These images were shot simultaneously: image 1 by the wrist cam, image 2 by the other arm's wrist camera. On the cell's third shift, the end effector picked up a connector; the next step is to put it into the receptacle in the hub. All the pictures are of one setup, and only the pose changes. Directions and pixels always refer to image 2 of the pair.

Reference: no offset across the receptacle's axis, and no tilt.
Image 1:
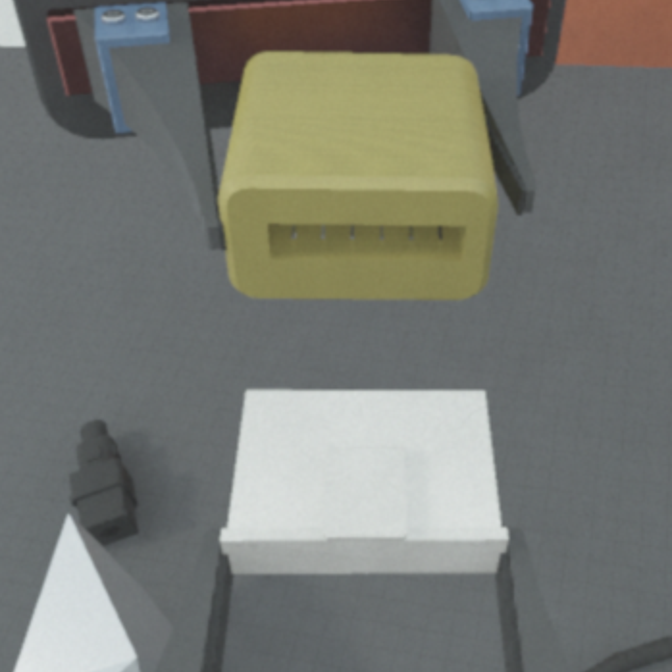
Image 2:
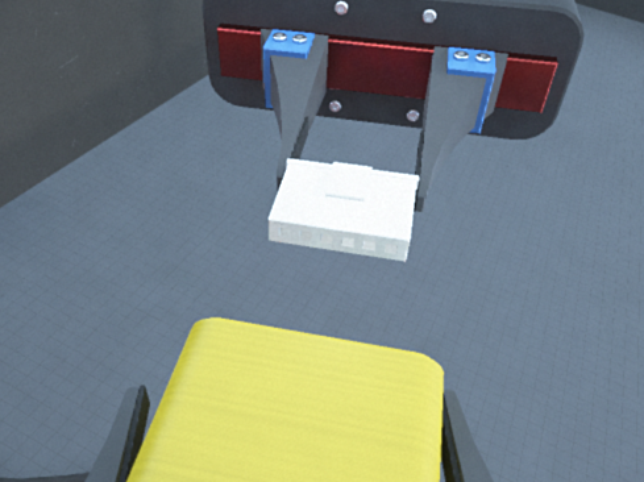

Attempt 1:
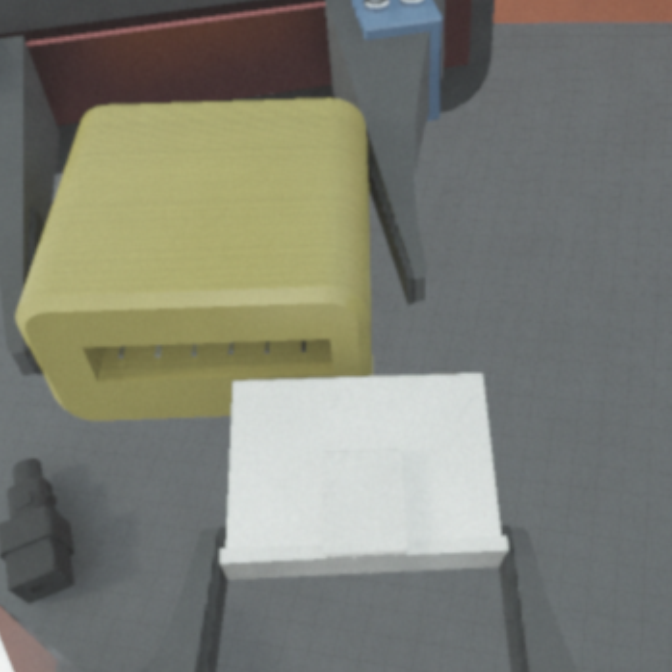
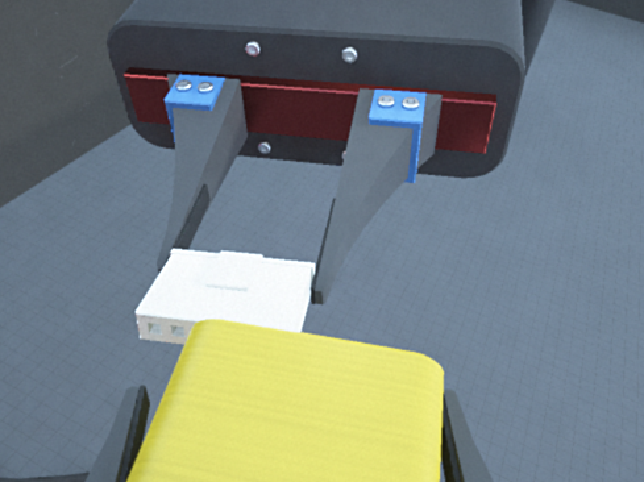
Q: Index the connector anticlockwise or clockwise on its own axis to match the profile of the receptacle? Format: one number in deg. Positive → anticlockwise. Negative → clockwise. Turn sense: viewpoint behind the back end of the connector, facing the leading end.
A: 3

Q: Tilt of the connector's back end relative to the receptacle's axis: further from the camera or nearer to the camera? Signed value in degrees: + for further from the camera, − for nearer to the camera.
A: 11

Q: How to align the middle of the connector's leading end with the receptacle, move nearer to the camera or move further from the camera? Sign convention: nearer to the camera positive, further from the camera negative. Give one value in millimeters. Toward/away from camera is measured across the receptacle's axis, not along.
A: 6

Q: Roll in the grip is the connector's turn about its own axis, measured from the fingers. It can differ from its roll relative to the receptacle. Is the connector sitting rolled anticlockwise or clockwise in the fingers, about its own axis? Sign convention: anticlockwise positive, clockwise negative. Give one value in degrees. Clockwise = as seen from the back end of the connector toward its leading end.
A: 0
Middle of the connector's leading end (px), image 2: (213, 335)
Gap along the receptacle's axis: 6 mm

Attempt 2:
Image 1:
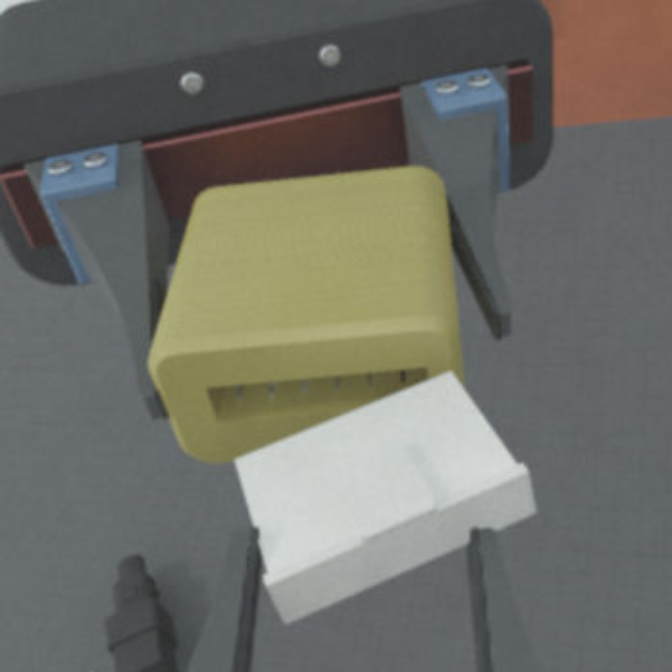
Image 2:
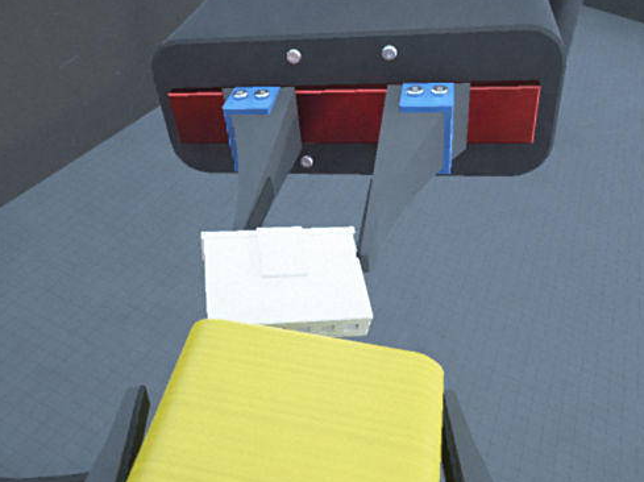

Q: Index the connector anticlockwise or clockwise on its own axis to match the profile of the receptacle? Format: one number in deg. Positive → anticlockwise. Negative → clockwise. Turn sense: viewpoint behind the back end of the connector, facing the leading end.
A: -5

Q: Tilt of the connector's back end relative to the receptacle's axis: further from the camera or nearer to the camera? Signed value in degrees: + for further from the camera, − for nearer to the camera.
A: -4

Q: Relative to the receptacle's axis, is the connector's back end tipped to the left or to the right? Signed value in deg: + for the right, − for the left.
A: -20

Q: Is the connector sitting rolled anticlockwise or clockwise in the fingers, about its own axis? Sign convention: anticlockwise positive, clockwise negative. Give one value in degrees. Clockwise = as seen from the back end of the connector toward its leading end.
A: 15
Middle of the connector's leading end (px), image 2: (290, 331)
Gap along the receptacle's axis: 10 mm

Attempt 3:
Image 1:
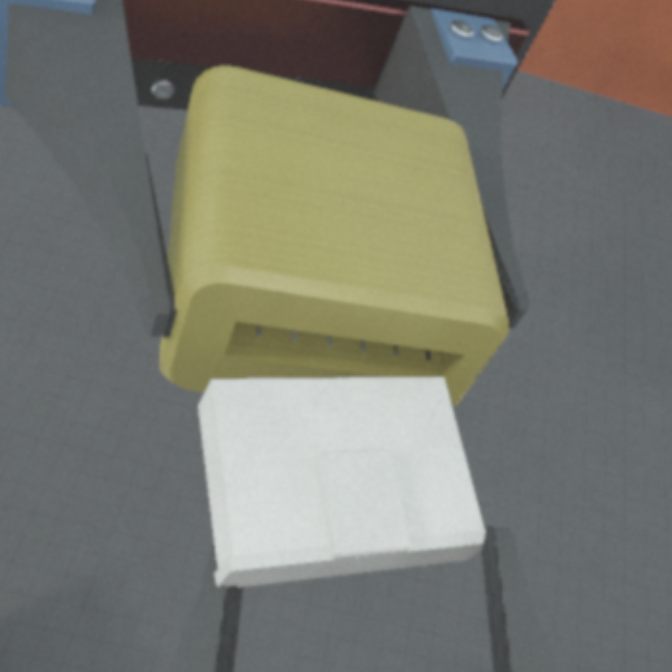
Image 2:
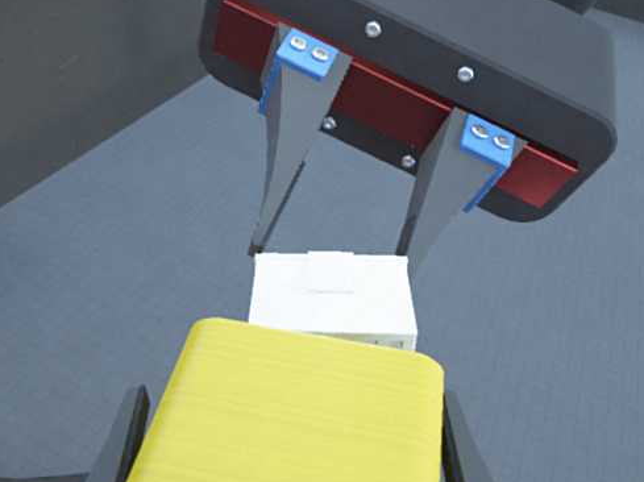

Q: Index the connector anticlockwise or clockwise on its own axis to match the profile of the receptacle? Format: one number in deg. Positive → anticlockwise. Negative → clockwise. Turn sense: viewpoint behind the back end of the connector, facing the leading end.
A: 1

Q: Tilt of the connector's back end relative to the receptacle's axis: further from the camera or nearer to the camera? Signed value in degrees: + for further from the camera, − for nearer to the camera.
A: 8

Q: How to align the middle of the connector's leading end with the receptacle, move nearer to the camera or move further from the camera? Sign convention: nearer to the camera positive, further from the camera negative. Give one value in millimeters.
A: -1

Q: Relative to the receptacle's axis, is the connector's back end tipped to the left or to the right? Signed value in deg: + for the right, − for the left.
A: -9

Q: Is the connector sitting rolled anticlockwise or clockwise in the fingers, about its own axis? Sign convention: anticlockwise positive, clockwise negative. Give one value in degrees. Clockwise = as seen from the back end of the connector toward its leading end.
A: -22
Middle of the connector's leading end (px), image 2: (331, 344)
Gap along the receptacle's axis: 8 mm

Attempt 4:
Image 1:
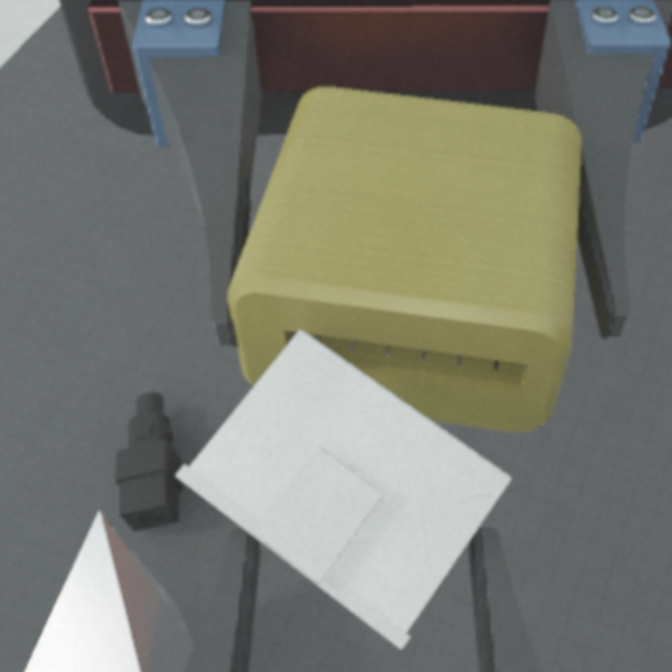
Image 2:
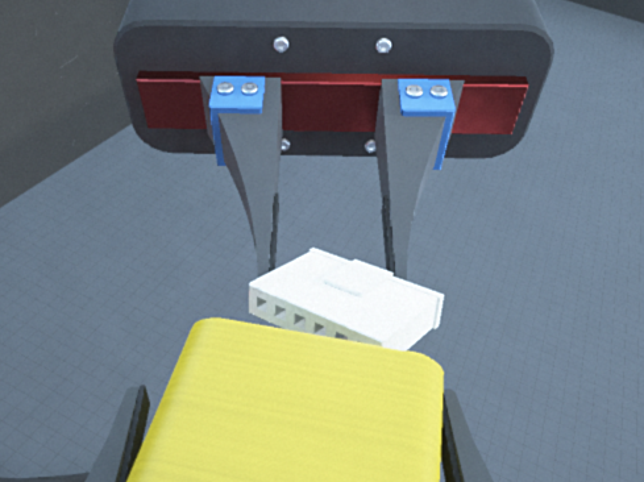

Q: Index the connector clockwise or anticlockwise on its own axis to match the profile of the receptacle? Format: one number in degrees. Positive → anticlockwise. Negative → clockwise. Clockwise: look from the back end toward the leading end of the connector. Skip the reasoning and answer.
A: 7

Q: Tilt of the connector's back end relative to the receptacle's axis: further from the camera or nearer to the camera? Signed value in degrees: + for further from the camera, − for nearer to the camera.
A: 16

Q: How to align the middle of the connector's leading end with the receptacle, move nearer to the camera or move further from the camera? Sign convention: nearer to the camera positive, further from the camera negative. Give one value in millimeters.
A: -2

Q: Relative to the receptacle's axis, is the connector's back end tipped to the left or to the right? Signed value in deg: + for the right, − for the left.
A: 29

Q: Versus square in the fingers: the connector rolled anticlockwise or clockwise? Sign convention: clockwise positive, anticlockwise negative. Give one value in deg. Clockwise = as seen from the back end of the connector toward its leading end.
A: -3
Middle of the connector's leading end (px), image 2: (309, 325)
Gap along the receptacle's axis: 10 mm

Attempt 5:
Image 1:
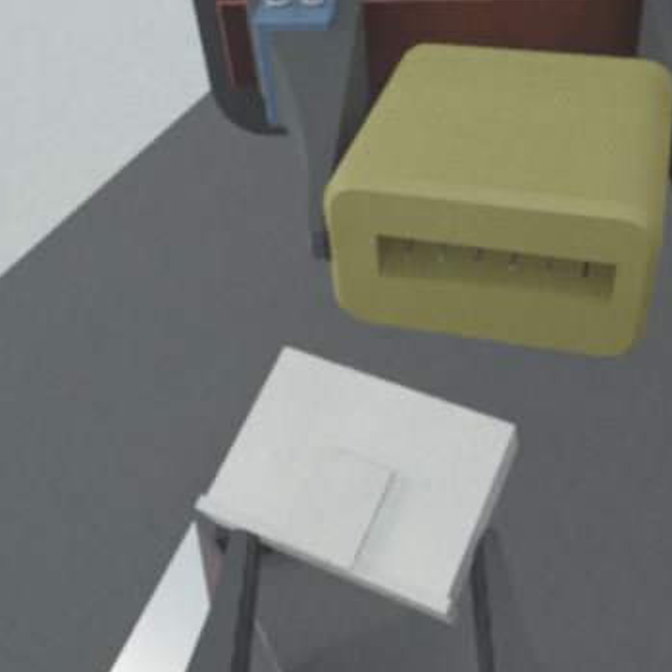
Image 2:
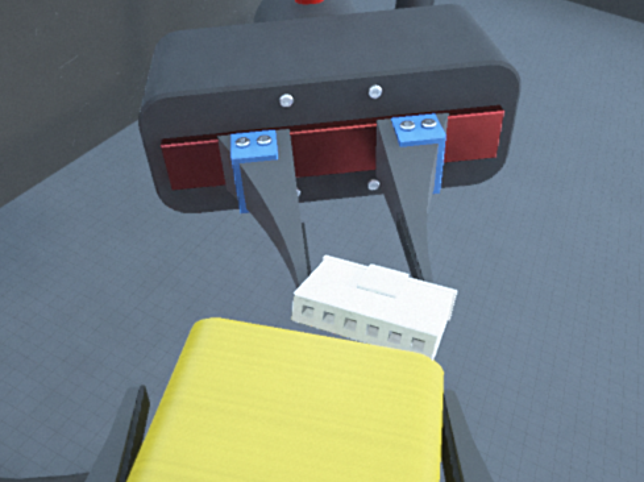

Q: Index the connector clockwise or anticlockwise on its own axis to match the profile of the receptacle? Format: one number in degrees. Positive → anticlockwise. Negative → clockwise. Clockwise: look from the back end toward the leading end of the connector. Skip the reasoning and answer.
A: 0

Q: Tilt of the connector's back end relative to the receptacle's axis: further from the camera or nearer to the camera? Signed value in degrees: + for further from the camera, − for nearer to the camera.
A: 21

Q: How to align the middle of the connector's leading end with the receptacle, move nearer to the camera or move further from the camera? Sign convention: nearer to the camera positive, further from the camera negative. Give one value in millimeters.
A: 9

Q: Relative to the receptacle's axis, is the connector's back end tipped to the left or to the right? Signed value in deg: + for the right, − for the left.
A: 12

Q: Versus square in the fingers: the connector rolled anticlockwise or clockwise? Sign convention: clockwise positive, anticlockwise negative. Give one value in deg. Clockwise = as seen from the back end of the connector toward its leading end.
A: -13
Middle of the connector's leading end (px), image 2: (361, 327)
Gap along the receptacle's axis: 22 mm
